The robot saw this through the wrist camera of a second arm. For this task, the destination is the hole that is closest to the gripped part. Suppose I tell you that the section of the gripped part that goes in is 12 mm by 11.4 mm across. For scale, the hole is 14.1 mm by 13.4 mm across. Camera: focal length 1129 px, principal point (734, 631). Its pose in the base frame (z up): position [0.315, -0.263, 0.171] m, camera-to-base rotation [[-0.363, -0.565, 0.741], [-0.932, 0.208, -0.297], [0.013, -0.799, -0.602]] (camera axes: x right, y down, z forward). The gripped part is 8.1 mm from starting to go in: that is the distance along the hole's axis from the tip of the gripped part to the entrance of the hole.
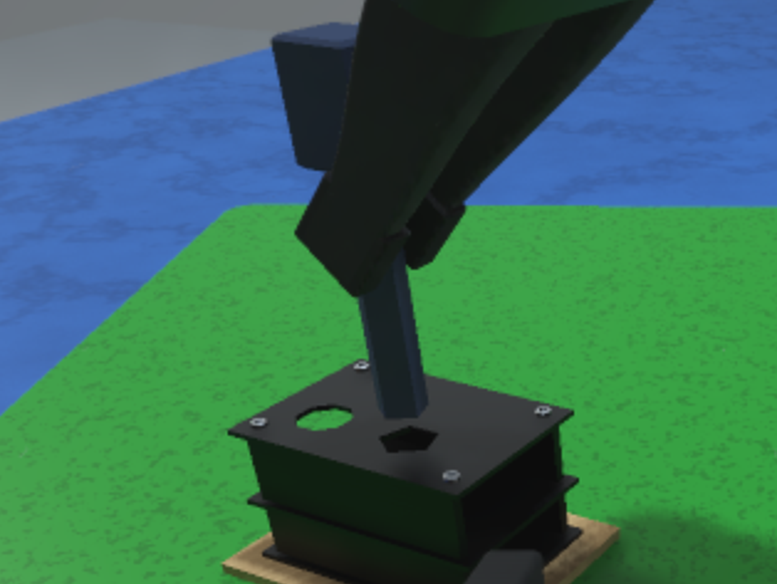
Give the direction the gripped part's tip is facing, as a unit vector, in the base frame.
[0.00, 0.00, -1.00]
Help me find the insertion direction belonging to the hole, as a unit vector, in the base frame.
[0.00, 0.00, -1.00]
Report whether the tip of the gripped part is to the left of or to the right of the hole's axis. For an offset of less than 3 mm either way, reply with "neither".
neither
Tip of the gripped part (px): (403, 409)
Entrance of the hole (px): (408, 439)
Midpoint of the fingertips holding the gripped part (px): (365, 248)
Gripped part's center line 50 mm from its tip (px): (365, 195)
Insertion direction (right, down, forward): [-0.01, 0.80, 0.60]
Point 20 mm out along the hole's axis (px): (394, 362)
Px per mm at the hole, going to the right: 4.2
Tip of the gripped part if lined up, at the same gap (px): (403, 409)
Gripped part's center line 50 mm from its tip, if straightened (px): (365, 195)
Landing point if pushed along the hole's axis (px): (408, 439)
